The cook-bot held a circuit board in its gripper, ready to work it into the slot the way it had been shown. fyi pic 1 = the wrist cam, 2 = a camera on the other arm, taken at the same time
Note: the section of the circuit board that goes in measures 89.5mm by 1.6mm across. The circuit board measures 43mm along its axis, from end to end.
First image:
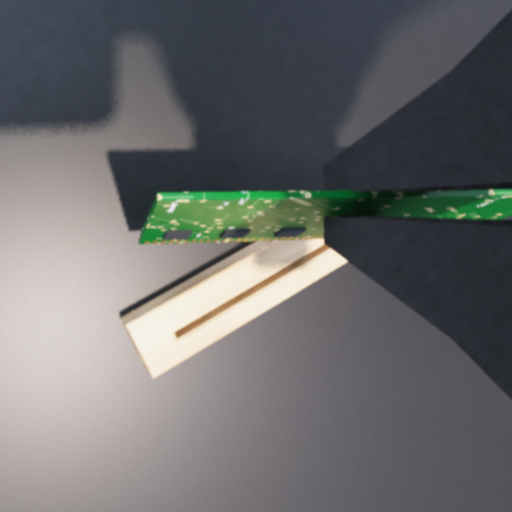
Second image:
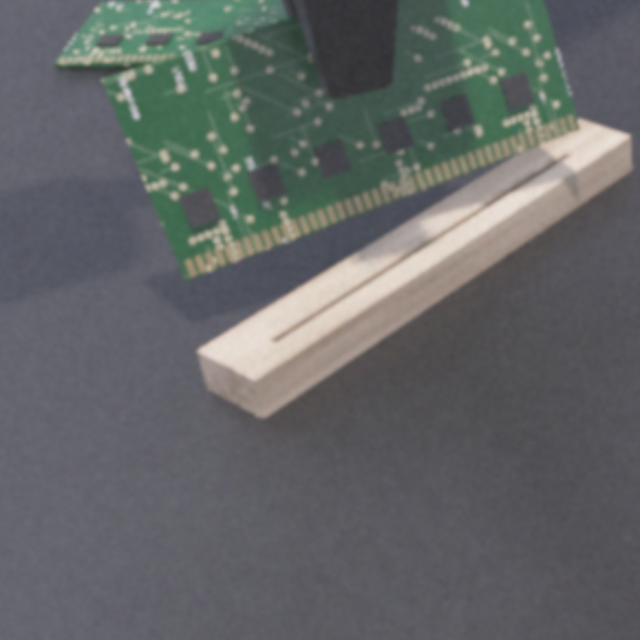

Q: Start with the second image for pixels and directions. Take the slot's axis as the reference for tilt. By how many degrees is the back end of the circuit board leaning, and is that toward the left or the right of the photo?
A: 10°, toward the left.

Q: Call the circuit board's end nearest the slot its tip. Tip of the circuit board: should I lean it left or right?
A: Left.

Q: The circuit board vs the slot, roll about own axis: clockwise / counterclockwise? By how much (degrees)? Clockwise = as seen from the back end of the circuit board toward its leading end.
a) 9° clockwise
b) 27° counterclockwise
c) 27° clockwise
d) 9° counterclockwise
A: c

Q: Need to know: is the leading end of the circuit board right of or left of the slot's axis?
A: left

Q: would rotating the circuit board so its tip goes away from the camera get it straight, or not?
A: yes

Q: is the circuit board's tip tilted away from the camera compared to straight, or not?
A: no

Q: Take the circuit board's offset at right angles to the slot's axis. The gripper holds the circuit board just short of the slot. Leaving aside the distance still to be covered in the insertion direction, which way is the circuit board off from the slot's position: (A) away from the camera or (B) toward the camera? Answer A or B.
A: A

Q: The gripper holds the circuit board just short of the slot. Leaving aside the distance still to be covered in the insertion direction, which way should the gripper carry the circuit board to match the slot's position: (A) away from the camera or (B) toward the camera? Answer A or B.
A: B
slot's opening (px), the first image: (310, 256)
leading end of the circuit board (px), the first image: (303, 237)
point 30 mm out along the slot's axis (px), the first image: (373, 268)
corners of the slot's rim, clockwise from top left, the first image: (180, 329), (421, 188), (423, 194), (183, 336)
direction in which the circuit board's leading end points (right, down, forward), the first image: [-0.17, 0.26, 0.95]
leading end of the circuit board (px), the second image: (391, 201)
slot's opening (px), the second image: (434, 236)
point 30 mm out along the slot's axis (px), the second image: (417, 110)
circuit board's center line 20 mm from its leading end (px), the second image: (360, 113)
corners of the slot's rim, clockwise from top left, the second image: (275, 332), (560, 153), (566, 156), (283, 336)
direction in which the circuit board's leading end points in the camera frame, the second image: [0.24, 0.89, 0.39]
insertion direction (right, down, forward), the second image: [0.02, 0.83, 0.56]
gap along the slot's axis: 7.5 mm
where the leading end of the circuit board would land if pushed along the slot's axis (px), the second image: (395, 231)
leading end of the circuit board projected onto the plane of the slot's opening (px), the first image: (290, 235)

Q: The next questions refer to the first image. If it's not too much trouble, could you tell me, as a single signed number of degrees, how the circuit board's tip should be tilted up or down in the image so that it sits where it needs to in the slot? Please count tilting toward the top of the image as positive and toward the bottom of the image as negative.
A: +14°

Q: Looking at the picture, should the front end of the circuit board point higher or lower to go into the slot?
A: higher
